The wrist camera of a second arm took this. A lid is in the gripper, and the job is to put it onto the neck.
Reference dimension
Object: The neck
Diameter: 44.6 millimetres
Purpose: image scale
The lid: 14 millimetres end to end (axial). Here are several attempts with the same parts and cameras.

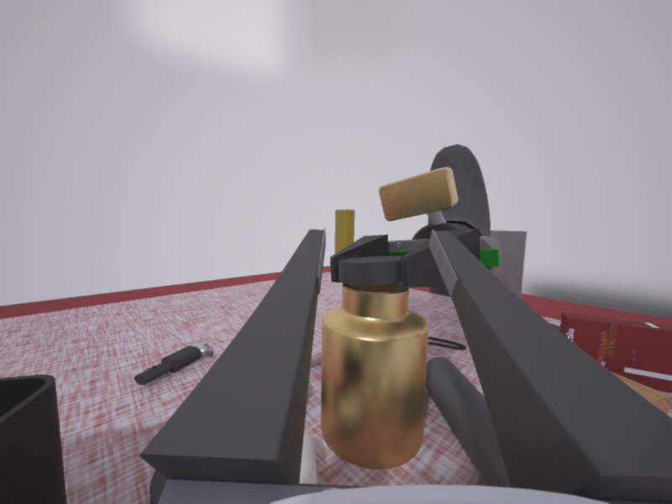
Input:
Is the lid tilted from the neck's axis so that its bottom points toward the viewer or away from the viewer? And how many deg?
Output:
3° toward
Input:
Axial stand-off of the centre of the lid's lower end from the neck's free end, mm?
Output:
4 mm

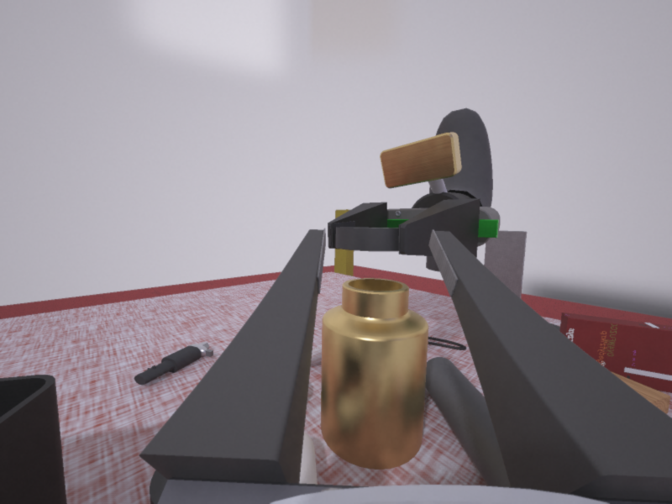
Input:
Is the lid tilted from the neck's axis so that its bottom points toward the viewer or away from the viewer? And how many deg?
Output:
0°
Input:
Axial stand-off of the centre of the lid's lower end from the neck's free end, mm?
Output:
24 mm

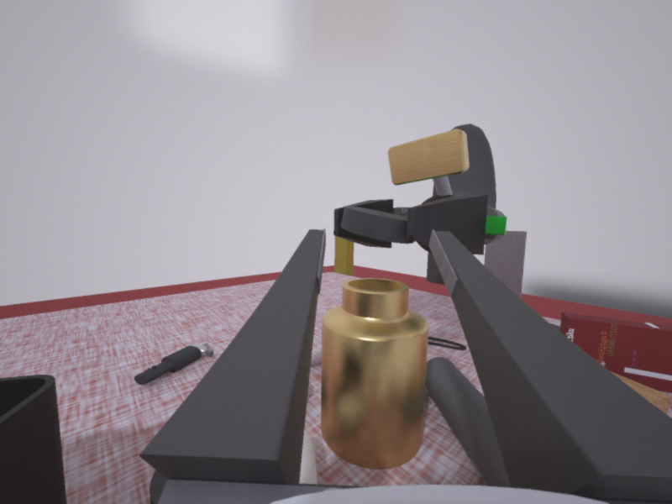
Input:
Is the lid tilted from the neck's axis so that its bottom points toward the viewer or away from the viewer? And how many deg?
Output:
6° away
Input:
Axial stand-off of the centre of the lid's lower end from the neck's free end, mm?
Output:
34 mm

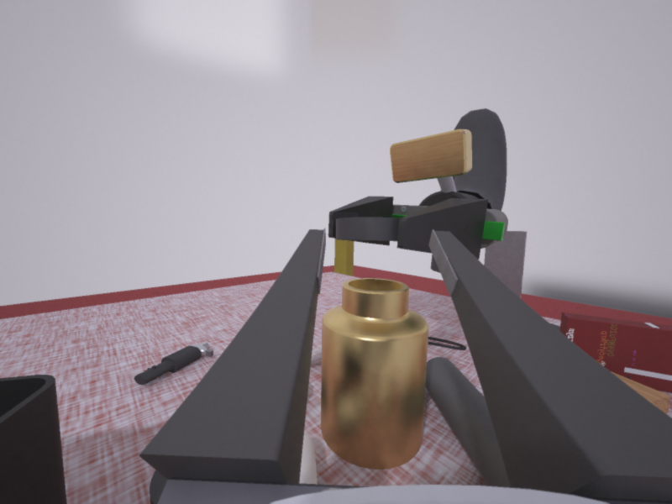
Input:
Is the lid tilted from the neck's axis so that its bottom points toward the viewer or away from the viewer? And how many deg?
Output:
3° toward
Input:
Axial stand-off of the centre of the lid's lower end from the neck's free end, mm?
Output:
30 mm

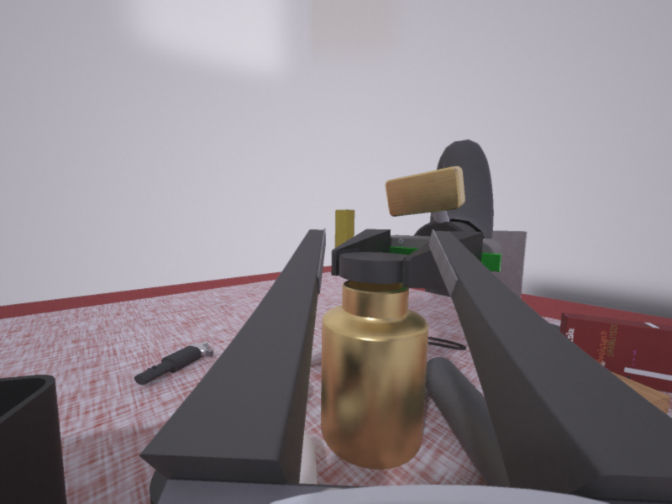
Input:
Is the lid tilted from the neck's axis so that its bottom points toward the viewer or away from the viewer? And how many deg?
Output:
0°
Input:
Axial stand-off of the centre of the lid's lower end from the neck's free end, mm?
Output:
6 mm
